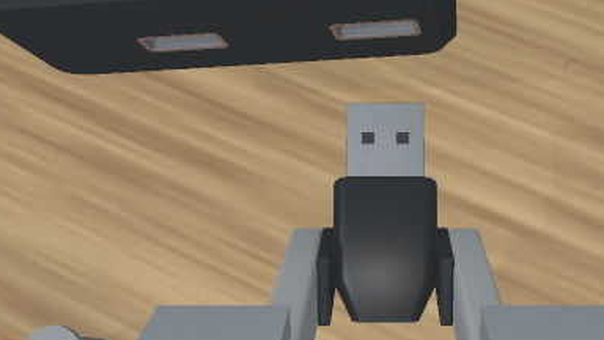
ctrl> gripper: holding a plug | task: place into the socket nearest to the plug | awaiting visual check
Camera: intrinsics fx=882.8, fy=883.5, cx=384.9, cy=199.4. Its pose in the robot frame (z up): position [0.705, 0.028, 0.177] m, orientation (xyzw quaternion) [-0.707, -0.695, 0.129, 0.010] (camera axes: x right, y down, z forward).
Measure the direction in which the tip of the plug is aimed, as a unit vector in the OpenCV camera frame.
[0.00, -0.98, 0.20]

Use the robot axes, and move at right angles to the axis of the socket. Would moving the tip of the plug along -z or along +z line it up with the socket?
+z

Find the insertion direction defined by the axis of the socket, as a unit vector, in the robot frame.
[-1.00, 0.00, 0.00]

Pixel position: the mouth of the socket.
(375, 30)

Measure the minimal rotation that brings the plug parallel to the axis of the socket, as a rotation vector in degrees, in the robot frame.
[0, 0, 0]

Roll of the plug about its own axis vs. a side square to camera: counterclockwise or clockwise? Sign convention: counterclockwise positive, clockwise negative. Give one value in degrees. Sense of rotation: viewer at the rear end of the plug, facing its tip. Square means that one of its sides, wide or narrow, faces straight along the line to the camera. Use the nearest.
0

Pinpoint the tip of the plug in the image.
(385, 106)

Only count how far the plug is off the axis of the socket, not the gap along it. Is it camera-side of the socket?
No.

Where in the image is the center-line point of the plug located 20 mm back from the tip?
(385, 232)

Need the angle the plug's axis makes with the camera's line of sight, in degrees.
73

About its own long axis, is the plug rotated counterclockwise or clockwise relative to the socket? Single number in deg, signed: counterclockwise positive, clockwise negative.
-10

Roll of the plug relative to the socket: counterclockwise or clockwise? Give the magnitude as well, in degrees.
10 degrees clockwise

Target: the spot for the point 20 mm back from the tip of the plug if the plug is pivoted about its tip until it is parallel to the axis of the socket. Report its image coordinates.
(385, 232)

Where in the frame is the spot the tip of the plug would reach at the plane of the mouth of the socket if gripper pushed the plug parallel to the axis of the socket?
(385, 38)
